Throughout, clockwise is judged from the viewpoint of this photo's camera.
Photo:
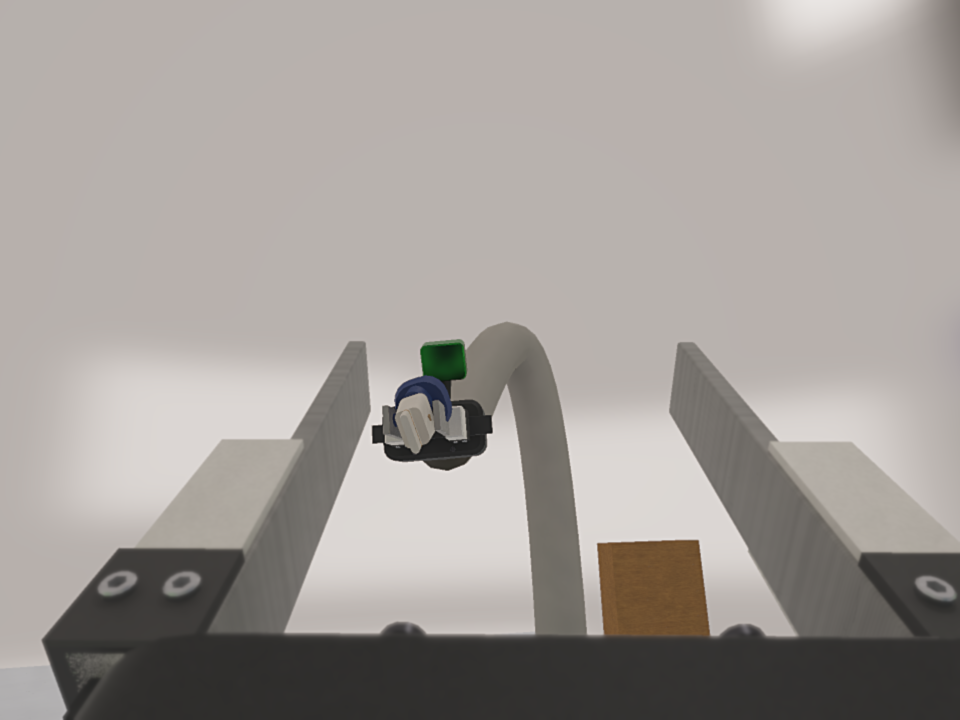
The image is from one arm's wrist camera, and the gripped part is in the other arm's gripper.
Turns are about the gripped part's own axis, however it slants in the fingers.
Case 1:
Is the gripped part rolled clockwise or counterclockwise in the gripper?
Counterclockwise
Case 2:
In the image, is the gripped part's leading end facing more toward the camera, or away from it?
Toward
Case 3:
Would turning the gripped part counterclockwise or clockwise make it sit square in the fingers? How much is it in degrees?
13 degrees clockwise
